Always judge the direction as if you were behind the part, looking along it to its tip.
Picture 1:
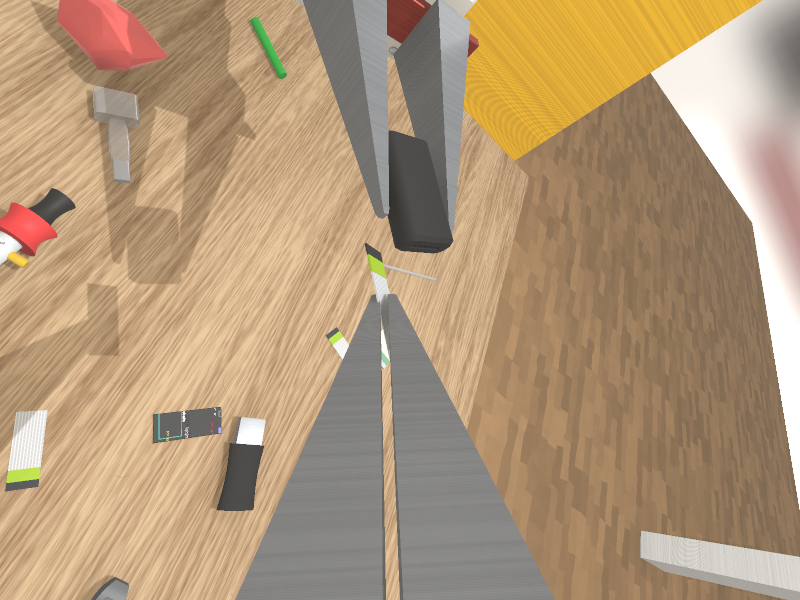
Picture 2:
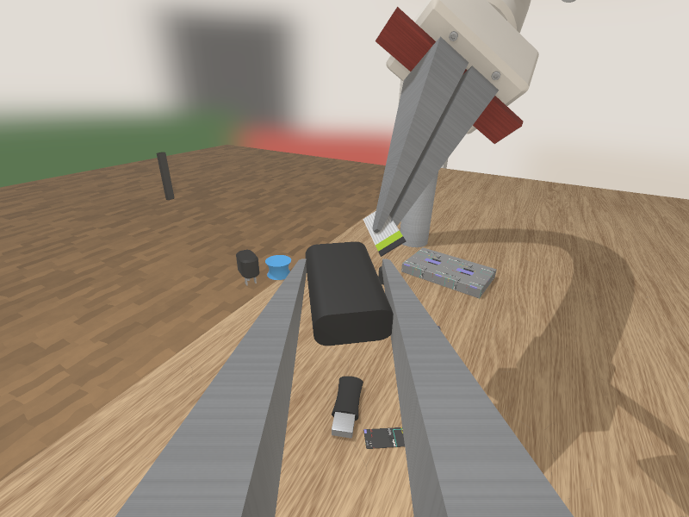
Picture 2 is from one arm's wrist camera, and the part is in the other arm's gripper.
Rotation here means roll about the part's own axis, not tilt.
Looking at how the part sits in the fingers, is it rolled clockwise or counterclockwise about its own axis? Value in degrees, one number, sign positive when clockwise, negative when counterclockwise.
-22
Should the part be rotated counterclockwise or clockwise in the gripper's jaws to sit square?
Clockwise
